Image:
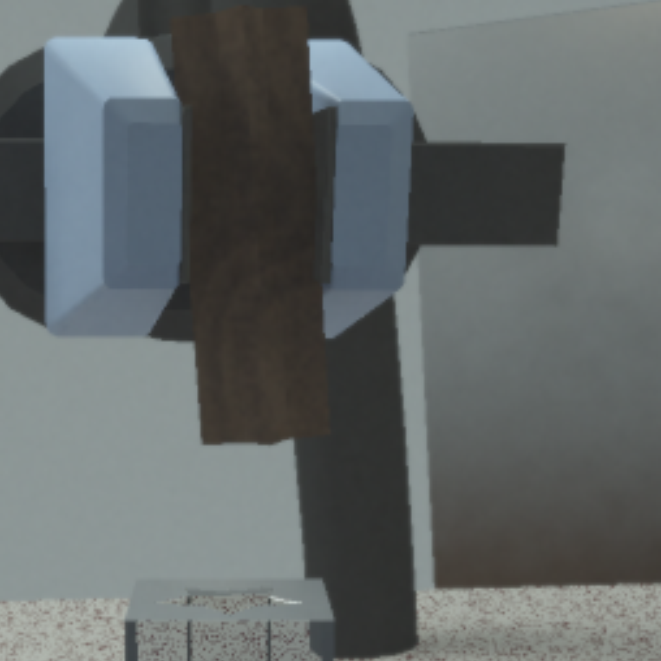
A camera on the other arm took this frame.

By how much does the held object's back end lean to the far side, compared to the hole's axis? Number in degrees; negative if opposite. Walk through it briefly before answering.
Leading end at (263, 437)
30 mm back along its center line: (241, 83)
If it were straight, that would be at (267, 82)
The difference has a component of 0.7 px to the near side
At about 1.34 px/mm, that's 0.7 / 1.34 = 0.5 mm
Its back end leans asin(0.5 / 30) = 1° that way, so its leading end points to the far side
Final answer: -1
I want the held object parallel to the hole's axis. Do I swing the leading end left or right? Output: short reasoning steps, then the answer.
Leading end at (263, 437)
30 mm back along its center line: (241, 83)
If it were straight, that would be at (267, 82)
The difference has a component of 26.3 px left
At about 11.83 px/mm, that's 26.3 / 11.83 = 2.2 mm
Its back end leans asin(2.2 / 30) = 4° that way, so its leading end points right
Final answer: Left
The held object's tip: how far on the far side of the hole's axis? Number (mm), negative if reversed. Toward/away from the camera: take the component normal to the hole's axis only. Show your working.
Leading end at (263, 437), hole at (229, 598)
Gap along the axis ≈ 15.4 mm
Pushed straight in, it lands at (262, 606)
Its miss has a component of 7.7 px to the near side
Scale that way ≈ 2.19 px/mm
Offset = 7.7 / 2.19 = 3.5 mm
Final answer: -3.5
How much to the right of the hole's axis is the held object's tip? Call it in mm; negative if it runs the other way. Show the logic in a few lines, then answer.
Leading end at (263, 437), hole at (229, 598)
Gap along the axis ≈ 15.4 mm
Pushed straight in, it lands at (262, 606)
Its miss has a component of 33.2 px right
Scale that way ≈ 10.83 px/mm
Offset = 33.2 / 10.83 = 3.1 mm
Final answer: 3.1
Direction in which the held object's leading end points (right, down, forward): [0.08, 0.97, 0.24]
